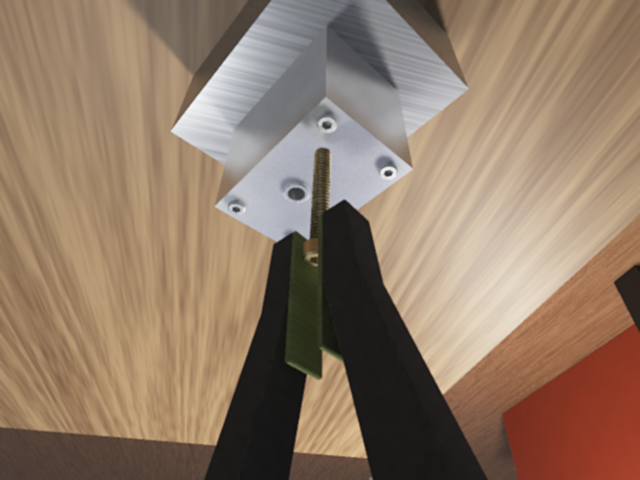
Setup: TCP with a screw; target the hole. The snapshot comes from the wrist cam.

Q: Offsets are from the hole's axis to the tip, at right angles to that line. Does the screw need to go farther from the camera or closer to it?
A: Farther from the camera, by 20 mm.
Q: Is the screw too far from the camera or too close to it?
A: Too close to the camera, by 20 mm.
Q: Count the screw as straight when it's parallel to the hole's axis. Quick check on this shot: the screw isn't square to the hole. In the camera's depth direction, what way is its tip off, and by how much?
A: Toward the camera, 12°
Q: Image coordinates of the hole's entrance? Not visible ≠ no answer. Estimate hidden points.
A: [296, 194]
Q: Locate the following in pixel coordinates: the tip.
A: [322, 152]
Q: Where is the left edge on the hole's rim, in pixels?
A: [287, 193]
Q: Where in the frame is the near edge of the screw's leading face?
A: [323, 146]
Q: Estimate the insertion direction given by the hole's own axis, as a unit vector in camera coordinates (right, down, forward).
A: [0.02, -0.75, 0.66]
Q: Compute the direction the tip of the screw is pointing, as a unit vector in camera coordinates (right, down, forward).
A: [0.04, -0.87, 0.50]
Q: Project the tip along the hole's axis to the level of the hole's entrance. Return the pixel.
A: [322, 145]
